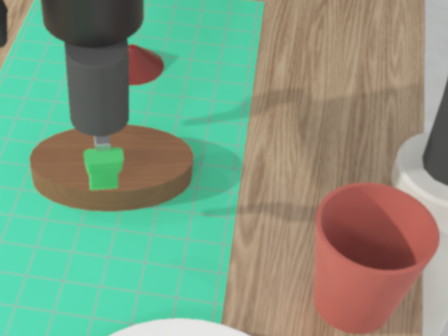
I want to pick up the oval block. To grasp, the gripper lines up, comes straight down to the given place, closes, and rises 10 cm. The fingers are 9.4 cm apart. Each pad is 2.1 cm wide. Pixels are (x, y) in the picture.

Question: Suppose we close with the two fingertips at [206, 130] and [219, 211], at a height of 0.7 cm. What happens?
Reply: The fingers miss it, and close on air.
